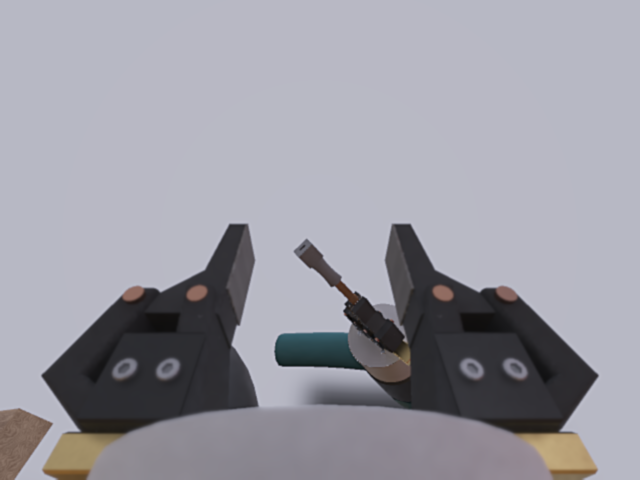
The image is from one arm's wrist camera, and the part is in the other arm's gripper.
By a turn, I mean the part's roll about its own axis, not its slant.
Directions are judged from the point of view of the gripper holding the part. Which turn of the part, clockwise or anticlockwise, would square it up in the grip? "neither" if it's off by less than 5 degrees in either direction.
Clockwise
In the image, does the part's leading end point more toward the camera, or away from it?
Toward
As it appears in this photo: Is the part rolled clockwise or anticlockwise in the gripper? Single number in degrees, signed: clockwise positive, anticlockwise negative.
+9.2
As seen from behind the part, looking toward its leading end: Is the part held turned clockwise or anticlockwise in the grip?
Anticlockwise
